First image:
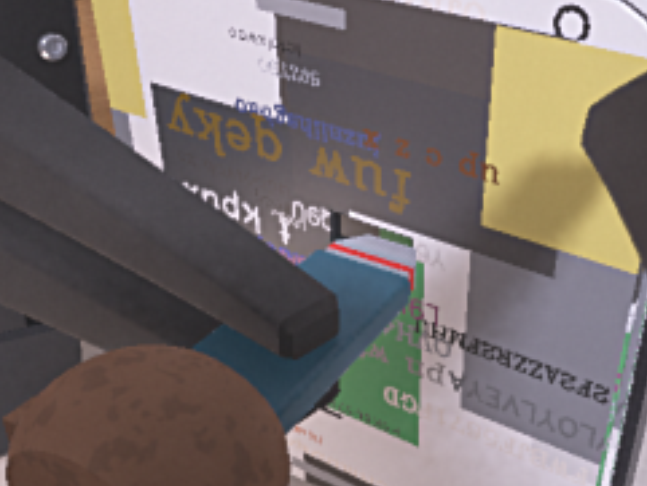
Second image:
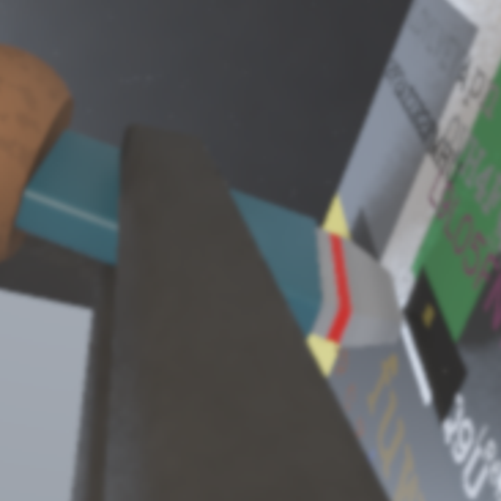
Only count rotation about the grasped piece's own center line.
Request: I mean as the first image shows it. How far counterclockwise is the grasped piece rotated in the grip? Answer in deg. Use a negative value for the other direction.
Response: -1
